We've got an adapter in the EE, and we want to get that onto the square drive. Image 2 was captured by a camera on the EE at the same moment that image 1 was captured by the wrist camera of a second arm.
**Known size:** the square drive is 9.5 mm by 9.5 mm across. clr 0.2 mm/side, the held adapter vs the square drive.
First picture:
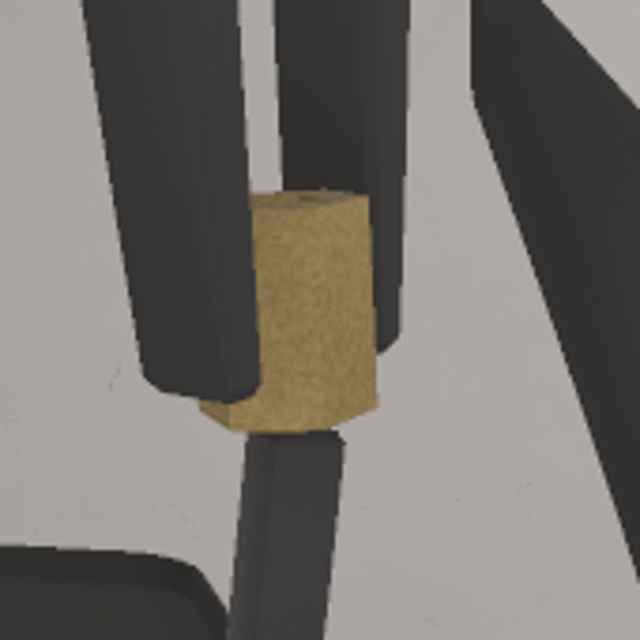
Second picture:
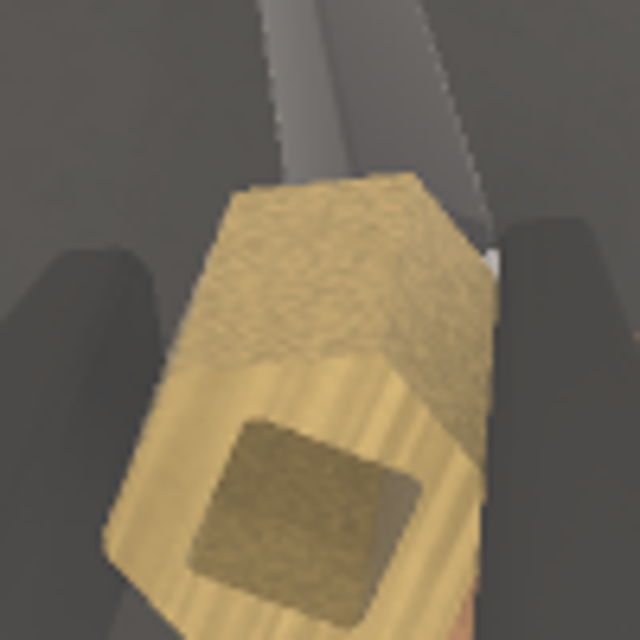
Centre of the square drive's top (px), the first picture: (296, 424)
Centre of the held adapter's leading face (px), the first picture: (287, 411)
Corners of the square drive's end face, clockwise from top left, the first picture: (254, 418), (312, 418), (339, 431), (279, 430)
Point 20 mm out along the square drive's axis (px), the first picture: (312, 263)
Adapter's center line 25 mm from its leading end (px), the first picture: (276, 205)
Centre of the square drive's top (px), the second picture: (400, 278)
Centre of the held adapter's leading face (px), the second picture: (346, 321)
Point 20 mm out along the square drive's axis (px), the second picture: (437, 435)
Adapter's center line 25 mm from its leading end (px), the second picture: (304, 519)
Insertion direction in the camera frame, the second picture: [-0.16, -0.42, 0.89]
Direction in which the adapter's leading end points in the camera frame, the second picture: [0.00, -0.39, 0.92]
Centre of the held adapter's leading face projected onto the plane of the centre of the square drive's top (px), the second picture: (344, 305)
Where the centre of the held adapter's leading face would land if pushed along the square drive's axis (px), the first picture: (286, 429)

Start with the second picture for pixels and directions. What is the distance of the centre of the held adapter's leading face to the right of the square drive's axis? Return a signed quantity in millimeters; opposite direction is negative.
-3.8

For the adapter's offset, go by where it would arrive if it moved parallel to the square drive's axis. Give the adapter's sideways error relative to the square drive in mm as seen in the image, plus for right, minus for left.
-3.8 mm

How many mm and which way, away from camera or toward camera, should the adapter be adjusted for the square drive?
1.0 mm toward the camera.

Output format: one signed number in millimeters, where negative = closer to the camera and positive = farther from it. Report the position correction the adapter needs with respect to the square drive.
-1.0

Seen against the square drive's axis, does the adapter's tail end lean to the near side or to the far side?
Near side

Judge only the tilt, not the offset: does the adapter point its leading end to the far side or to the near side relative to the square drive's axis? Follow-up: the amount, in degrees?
Far side, 3.8°

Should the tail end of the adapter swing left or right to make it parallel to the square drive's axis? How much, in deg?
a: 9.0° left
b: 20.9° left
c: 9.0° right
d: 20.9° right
c

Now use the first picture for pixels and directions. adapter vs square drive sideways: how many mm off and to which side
1.2 mm, left

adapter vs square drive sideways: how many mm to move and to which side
1.2 mm, right

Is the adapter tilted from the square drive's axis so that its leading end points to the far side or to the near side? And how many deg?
Far side, 5.5°

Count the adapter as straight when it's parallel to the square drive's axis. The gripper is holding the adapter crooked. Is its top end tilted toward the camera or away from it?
toward
